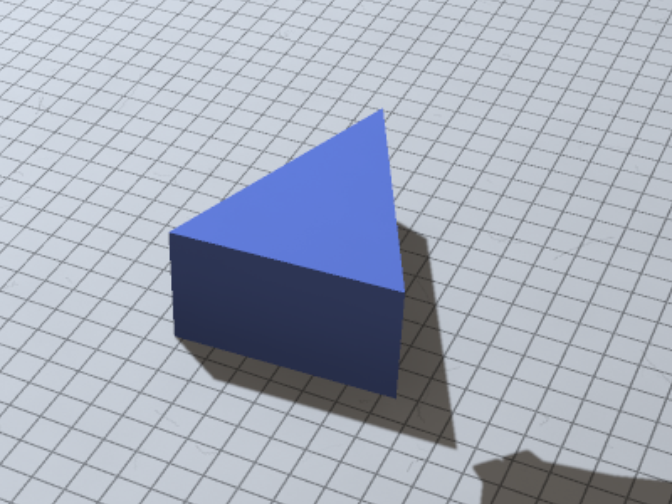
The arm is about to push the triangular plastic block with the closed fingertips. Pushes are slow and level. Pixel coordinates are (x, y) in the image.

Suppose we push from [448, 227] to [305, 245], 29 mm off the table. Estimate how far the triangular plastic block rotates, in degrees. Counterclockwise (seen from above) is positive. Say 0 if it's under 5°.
0
